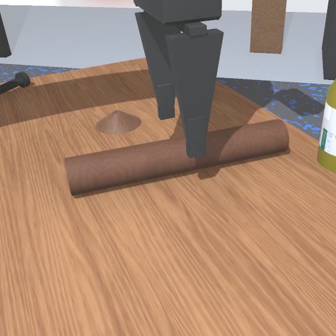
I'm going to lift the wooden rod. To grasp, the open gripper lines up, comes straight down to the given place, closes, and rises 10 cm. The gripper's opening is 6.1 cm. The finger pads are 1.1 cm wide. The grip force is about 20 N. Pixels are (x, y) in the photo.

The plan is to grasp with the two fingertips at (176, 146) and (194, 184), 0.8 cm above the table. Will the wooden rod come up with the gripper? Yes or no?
Yes
